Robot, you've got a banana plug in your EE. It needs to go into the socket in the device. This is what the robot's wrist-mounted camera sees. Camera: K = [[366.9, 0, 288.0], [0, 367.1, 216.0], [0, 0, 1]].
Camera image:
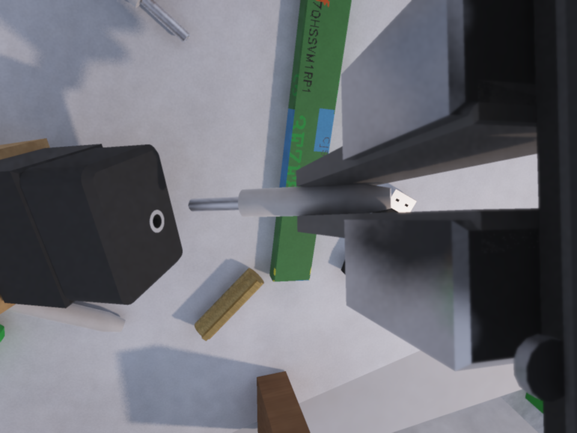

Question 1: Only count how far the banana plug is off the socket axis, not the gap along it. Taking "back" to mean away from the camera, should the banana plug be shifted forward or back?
forward
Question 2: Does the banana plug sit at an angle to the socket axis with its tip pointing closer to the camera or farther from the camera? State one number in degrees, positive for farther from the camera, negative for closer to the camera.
1
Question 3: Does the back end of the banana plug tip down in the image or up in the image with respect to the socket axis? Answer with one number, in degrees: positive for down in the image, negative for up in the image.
-1
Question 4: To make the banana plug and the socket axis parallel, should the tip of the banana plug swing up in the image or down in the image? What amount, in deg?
1° up
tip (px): [190, 205]
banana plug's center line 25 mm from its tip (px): [266, 202]
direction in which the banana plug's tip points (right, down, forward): [-0.95, 0.02, 0.30]
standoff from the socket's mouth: 10.0 mm
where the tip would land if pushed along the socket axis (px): [162, 205]
